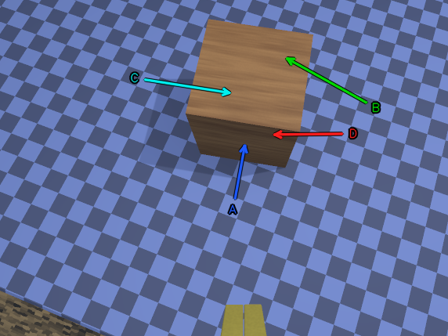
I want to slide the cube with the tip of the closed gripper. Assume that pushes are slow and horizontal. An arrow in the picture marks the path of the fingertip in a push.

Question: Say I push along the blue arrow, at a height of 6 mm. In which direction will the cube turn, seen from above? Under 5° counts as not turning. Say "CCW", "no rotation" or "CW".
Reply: no rotation
